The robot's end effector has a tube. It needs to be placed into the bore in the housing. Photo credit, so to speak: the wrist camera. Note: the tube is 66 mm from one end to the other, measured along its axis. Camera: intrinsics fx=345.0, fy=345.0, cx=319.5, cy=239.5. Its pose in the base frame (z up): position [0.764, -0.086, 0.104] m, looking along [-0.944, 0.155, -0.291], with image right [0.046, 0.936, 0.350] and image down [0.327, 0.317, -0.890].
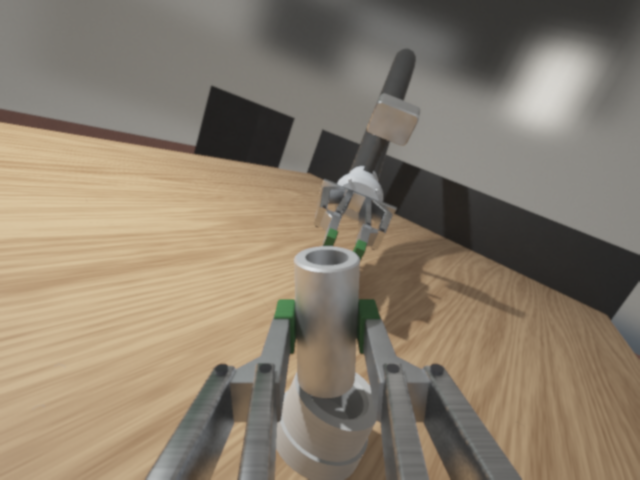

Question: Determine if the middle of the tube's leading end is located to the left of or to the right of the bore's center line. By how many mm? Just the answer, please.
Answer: Left, 8.5 mm
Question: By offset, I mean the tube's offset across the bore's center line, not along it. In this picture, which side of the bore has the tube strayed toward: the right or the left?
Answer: It has strayed toward the left.
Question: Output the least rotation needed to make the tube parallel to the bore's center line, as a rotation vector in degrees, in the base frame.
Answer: [-21, 0, 0]
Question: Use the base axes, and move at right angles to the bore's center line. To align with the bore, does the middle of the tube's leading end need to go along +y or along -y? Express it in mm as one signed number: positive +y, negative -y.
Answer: +8.8
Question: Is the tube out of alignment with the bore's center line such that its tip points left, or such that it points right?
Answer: Right
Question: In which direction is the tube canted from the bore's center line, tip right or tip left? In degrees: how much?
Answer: Right, 19.1°
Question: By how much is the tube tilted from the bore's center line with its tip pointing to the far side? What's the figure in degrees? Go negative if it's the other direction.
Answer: +7.7
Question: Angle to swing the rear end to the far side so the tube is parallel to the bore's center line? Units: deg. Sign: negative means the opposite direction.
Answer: +7.7
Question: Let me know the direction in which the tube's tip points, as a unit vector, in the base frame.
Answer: [0.00, 0.35, -0.94]
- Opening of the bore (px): (337, 391)
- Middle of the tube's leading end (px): (326, 376)
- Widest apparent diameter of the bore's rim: 62 px
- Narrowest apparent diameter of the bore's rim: 38 px
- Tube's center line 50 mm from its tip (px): (326, 288)
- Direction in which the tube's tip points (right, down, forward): [0.00, 0.95, 0.32]
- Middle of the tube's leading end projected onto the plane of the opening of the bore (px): (321, 386)
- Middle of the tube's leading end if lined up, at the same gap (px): (342, 381)
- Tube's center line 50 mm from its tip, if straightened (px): (363, 294)
